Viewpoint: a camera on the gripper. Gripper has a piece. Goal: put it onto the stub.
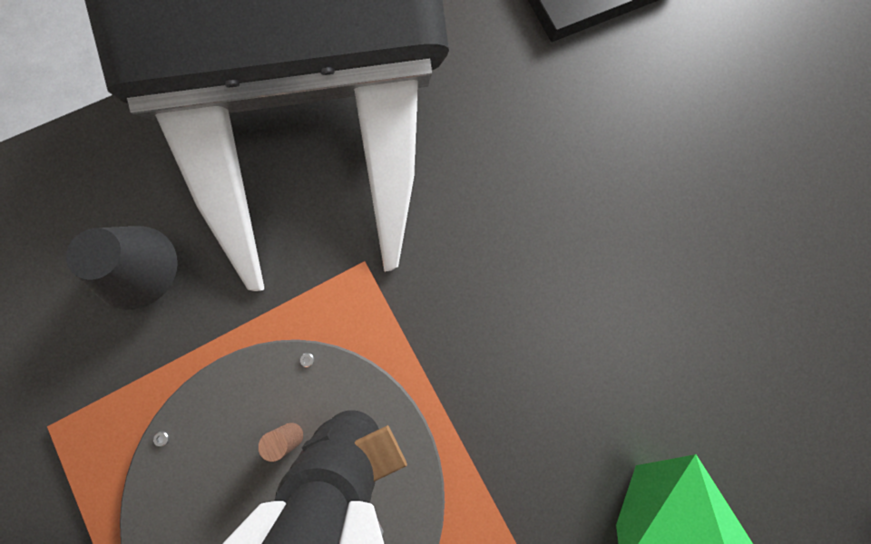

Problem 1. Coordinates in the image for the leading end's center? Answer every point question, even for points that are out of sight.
(352, 438)
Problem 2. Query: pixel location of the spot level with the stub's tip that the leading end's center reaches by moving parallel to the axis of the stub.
(354, 435)
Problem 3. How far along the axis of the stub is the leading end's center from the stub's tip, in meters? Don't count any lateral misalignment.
0.0067 m
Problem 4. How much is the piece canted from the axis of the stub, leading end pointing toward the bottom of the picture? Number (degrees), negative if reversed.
-12
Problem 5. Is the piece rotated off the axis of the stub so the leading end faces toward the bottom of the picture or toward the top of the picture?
up
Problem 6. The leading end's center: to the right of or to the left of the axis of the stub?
right
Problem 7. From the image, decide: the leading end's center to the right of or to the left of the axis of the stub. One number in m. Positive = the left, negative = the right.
-0.0268
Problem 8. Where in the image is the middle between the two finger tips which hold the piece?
(317, 507)
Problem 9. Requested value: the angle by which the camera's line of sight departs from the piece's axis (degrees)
23 degrees
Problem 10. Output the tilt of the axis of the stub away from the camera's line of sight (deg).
19 degrees
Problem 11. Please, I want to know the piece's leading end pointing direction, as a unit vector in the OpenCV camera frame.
[0.00, -0.02, 1.00]
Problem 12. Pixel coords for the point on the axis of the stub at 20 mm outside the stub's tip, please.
(251, 458)
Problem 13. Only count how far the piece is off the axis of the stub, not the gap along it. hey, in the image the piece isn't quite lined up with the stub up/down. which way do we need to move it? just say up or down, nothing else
down
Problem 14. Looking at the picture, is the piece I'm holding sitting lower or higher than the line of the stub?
higher
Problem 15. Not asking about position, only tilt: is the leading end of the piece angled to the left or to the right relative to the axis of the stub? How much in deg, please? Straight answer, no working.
right, 2 degrees
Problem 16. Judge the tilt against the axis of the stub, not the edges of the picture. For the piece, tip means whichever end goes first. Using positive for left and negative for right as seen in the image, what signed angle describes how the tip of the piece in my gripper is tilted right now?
-2°
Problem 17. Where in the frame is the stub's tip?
(272, 446)
